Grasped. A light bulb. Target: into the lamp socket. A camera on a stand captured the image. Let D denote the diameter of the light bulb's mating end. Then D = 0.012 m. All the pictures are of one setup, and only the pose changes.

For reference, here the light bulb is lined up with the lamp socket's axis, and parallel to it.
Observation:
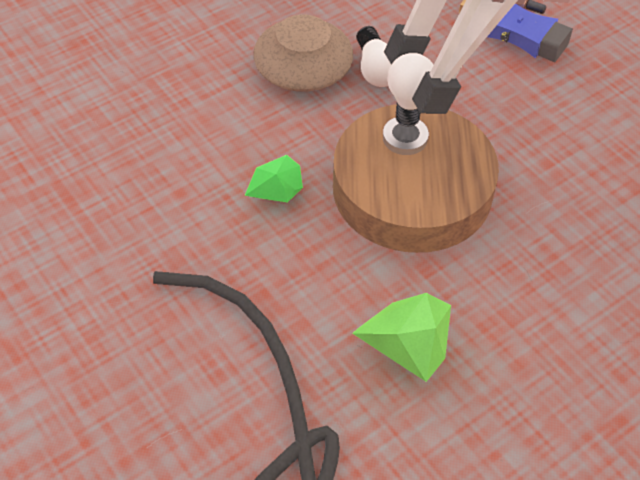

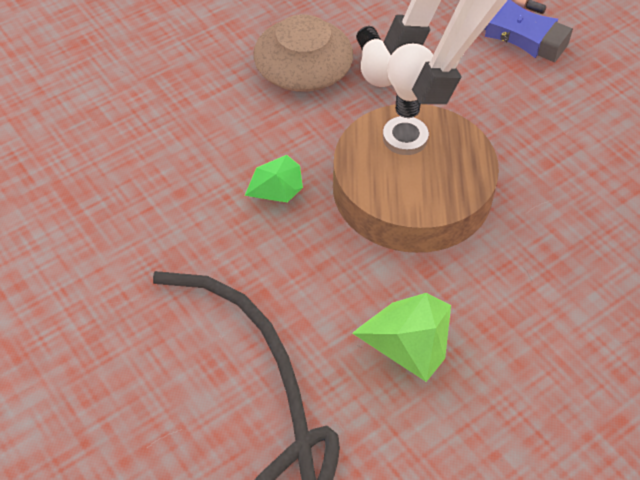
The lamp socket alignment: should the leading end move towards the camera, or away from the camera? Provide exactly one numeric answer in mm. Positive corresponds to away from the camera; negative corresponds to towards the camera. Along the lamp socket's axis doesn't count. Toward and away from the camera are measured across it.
+0.2
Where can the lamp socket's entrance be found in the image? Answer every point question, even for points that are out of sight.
(405, 132)

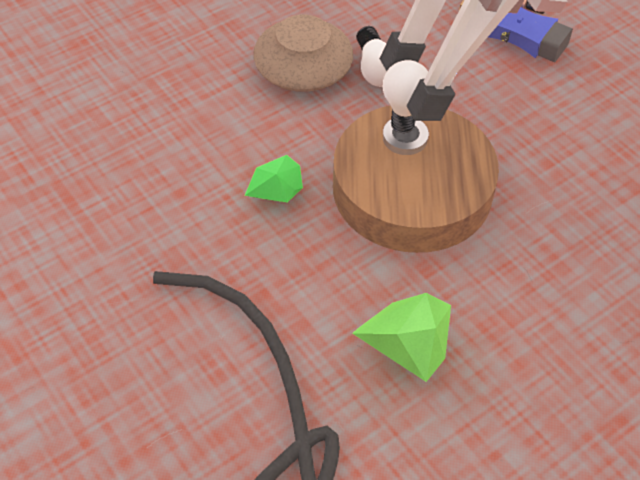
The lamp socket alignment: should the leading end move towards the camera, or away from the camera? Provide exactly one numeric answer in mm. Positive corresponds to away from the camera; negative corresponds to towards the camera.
+1.1
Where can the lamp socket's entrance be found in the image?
(405, 132)
